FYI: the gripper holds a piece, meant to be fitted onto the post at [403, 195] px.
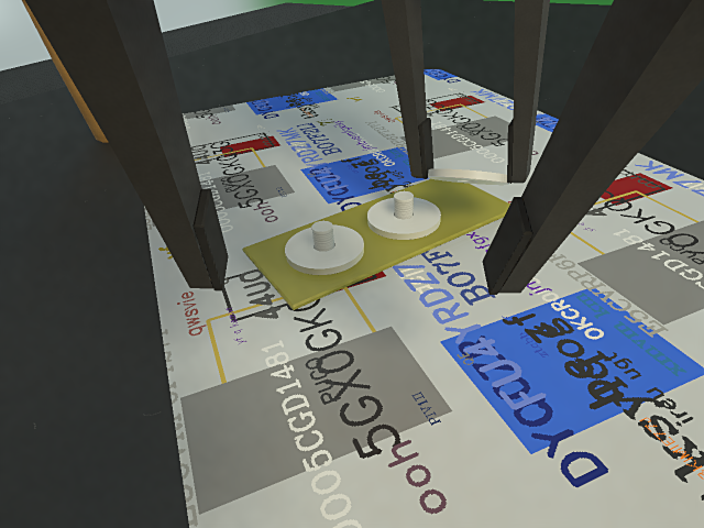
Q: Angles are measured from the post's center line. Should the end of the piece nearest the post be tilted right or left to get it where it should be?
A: right

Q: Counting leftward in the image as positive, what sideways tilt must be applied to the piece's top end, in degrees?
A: 4°

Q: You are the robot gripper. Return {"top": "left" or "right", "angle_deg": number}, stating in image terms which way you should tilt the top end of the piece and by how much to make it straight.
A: {"top": "left", "angle_deg": 4}

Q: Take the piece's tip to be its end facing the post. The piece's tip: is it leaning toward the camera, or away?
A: toward

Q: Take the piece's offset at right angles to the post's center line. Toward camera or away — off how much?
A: 5.0 mm toward the camera.

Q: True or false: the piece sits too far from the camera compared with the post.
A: False

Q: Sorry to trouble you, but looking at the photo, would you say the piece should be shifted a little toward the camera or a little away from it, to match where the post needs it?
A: away

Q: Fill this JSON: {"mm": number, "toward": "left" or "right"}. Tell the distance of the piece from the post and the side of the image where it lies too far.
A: {"mm": 33.0, "toward": "right"}
